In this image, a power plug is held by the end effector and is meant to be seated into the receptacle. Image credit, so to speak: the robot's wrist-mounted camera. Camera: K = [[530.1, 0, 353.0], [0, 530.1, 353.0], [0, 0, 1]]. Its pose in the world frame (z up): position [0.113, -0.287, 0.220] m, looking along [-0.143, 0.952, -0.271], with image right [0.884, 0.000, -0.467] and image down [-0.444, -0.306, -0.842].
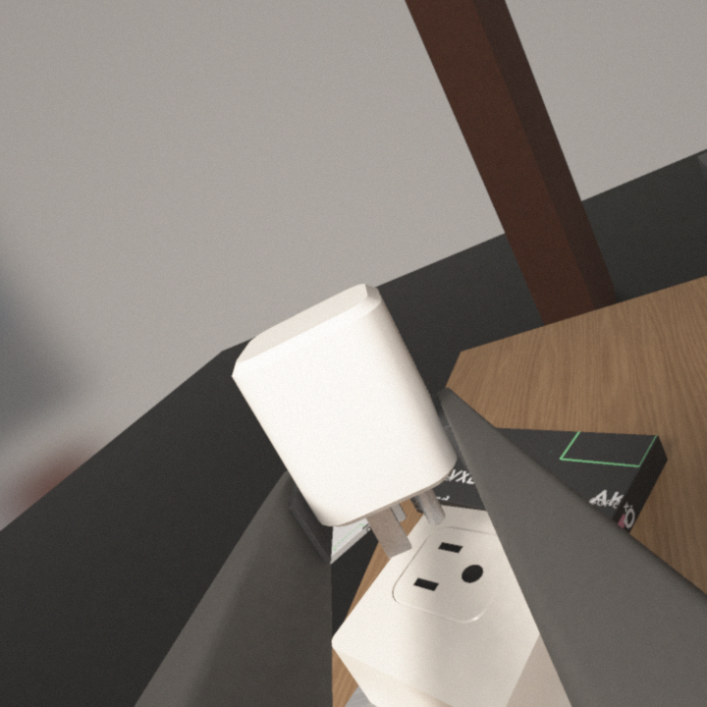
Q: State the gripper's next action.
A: Roll the power plug 44° clockwise, as seen from its top. Shift the power plug 3 mm right and 2 mm closer to the camera. Then guide it straight in.
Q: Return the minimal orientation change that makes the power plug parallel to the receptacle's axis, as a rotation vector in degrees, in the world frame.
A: [2, -1, 0]
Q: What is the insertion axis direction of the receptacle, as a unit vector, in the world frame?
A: [0.00, 0.00, -1.00]
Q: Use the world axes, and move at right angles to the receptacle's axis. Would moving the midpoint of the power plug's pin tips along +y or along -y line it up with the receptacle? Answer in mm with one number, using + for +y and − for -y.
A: -2
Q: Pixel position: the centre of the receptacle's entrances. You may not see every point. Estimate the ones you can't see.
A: (453, 569)
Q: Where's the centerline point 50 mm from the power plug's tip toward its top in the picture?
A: (325, 360)
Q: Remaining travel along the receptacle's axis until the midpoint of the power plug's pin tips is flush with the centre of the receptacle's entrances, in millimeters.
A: 14 mm
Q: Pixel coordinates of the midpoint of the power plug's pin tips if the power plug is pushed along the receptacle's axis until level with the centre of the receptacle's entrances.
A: (440, 570)
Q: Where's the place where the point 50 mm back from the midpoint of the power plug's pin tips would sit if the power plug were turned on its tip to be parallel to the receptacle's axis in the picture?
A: (321, 364)
